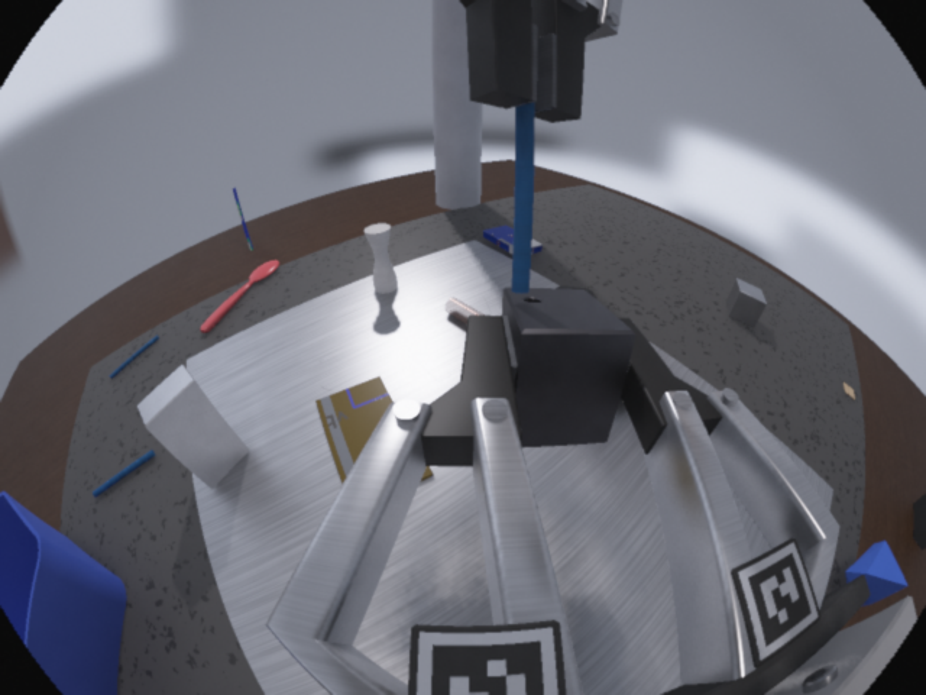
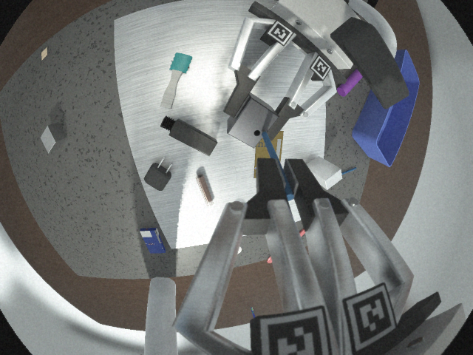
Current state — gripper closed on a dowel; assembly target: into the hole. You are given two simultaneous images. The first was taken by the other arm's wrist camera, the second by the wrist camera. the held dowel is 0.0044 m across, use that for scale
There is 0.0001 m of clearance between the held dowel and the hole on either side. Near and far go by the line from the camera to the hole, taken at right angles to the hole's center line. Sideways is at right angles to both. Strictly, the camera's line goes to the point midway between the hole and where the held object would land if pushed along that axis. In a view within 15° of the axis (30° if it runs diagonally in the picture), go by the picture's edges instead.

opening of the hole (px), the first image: (532, 299)
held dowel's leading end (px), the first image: (520, 291)
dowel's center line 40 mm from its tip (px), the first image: (525, 125)
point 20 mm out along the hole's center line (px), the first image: (537, 222)
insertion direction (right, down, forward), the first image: [0.00, 0.90, 0.43]
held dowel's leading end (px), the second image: (264, 134)
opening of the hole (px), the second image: (257, 133)
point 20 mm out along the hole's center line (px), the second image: (261, 145)
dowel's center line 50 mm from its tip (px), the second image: (281, 175)
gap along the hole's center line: 3.1 mm
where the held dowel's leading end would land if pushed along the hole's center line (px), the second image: (263, 132)
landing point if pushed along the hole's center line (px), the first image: (519, 303)
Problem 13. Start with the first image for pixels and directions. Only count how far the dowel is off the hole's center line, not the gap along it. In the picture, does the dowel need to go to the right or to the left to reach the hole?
It needs to go to the right.
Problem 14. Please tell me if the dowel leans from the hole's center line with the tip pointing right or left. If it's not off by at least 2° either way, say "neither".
neither
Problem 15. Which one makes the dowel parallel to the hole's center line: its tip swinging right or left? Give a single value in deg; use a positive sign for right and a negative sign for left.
0.0
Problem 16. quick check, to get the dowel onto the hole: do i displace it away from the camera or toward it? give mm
away from the camera, 3.9 mm
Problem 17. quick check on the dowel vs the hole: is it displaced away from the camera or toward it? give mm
toward the camera, 3.9 mm
